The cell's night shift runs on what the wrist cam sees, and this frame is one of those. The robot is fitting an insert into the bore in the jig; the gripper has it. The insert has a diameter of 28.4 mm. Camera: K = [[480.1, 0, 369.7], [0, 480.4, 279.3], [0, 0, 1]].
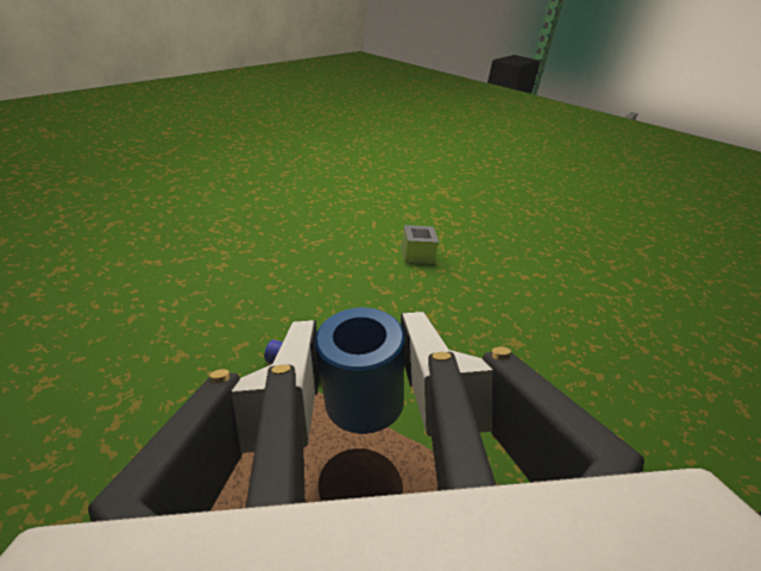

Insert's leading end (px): (364, 399)
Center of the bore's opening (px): (360, 485)
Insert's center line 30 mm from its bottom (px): (360, 339)
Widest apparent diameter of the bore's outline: 85 px
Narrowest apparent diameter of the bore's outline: 78 px
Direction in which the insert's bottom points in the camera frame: [0.04, 0.80, 0.60]
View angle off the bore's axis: 32 degrees
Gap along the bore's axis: 27.4 mm
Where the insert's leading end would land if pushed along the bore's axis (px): (358, 447)
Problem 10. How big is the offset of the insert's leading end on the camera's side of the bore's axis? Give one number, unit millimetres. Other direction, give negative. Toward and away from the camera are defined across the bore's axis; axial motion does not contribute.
-15.7
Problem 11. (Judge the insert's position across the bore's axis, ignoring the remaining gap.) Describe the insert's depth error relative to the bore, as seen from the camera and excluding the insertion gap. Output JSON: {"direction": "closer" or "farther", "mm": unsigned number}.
{"direction": "farther", "mm": 15.7}
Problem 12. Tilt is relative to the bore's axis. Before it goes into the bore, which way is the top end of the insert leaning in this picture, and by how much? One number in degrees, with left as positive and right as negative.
8°
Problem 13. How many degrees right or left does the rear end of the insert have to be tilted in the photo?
8° right.
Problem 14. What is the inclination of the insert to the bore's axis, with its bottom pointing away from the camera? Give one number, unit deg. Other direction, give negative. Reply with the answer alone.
3
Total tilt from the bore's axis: 8 degrees
